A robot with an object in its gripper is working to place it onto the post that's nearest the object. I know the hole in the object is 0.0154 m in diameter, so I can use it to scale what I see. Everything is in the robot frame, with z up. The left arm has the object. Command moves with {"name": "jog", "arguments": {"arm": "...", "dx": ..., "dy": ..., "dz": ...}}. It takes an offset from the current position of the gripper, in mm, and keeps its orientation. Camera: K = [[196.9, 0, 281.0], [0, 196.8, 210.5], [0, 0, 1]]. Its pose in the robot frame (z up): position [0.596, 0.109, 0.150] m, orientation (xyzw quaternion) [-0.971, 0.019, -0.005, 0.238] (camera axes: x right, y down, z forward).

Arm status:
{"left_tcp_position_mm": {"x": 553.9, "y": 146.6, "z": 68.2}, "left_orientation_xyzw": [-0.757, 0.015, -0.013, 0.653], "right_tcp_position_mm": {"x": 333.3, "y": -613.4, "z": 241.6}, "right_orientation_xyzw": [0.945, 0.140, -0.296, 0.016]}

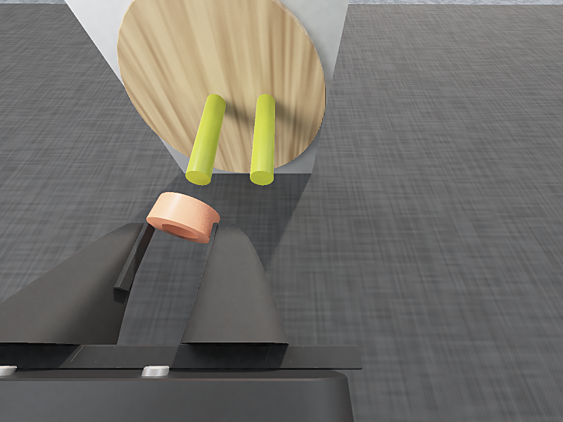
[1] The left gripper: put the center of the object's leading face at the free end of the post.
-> {"name": "jog", "arguments": {"arm": "left", "dx": 3.2, "dy": 13.2, "dz": 5.6}}
